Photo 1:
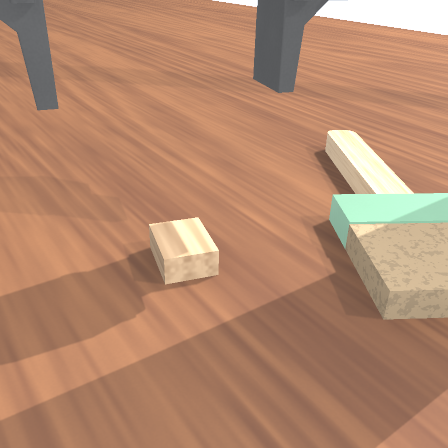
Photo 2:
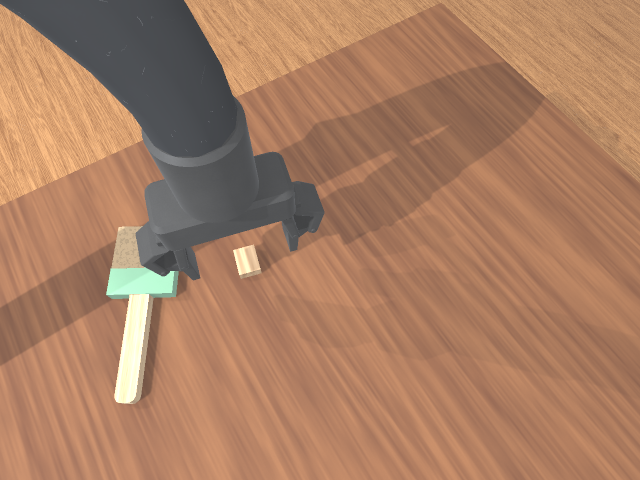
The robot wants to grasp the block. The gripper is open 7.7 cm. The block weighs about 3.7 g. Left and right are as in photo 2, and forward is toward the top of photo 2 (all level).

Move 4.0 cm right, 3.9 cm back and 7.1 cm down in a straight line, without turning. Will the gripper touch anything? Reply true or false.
true
